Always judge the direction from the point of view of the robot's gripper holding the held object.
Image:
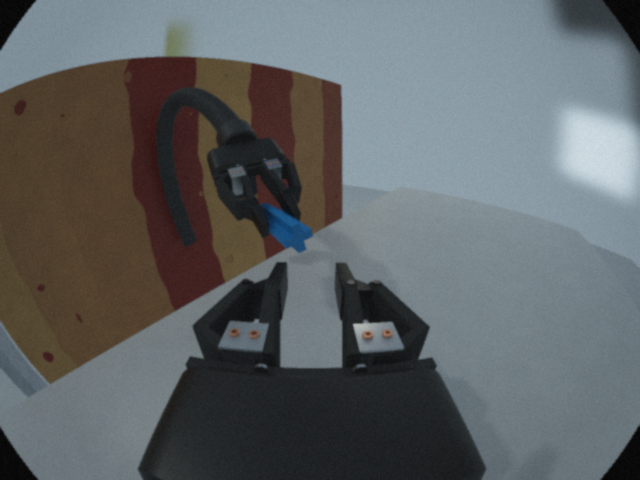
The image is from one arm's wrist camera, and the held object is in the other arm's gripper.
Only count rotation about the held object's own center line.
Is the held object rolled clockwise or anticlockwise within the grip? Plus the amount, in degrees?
clockwise, 7°
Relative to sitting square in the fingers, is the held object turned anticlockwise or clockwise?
clockwise
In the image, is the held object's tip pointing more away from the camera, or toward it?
toward
